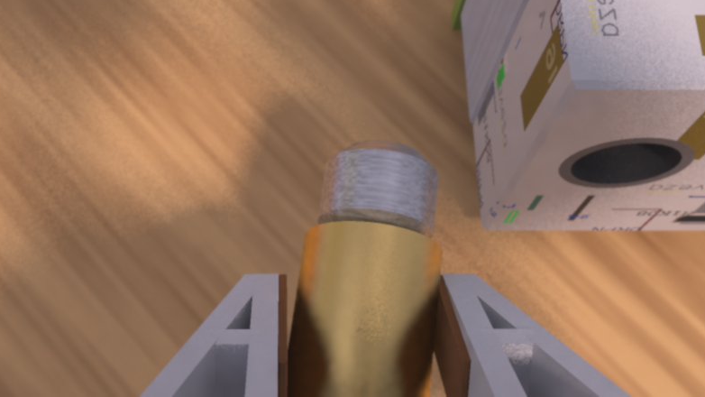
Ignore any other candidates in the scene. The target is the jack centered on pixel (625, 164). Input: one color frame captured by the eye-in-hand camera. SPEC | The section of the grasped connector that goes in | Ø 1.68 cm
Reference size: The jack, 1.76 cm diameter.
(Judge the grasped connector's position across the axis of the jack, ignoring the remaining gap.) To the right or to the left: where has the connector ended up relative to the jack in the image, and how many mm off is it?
To the left, 36.9 mm
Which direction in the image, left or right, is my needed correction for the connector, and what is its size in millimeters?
Right, 36.9 mm
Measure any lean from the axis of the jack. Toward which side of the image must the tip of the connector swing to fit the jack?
Left
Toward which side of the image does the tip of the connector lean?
Right
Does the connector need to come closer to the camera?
No.
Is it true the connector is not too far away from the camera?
Yes
